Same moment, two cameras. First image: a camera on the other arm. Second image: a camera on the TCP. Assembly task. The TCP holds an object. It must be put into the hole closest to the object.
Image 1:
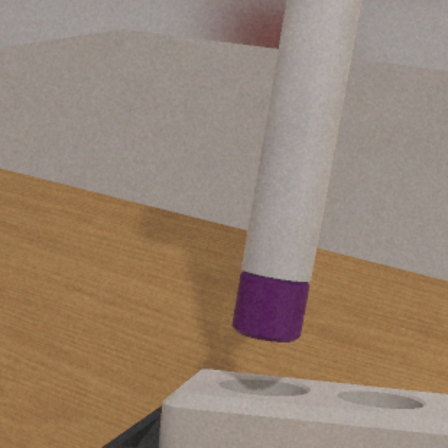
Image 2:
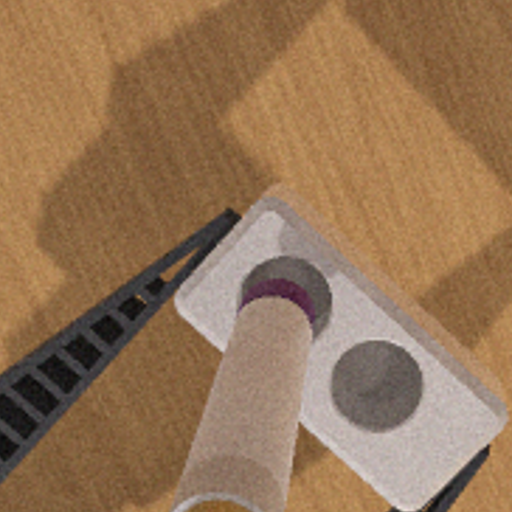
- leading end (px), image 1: (265, 334)
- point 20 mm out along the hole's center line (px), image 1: (273, 291)

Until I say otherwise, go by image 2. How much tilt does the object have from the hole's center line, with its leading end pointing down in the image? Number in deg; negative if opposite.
-5.2
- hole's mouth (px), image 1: (263, 385)
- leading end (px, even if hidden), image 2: (277, 313)

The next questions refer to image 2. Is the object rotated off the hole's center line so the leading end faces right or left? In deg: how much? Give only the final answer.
0.9° left

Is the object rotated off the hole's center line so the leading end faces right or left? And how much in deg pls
0.9° left
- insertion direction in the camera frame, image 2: [0.10, -0.25, 0.96]
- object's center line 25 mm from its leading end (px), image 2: (266, 356)

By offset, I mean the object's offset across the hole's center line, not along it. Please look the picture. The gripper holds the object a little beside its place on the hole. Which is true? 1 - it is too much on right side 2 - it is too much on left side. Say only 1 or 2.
2

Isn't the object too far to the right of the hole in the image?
No

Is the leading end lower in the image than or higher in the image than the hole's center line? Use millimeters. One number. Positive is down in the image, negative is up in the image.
0
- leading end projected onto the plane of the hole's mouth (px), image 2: (282, 301)
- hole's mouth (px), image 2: (285, 303)
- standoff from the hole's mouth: 11 mm
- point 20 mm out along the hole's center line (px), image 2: (276, 325)
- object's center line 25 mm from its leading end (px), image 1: (286, 217)
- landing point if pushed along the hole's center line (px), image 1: (260, 385)

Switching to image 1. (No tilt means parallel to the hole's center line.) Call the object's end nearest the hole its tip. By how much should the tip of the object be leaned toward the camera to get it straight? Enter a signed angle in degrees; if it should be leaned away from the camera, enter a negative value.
3.6°

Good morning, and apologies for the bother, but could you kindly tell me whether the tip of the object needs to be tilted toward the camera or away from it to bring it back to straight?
Toward
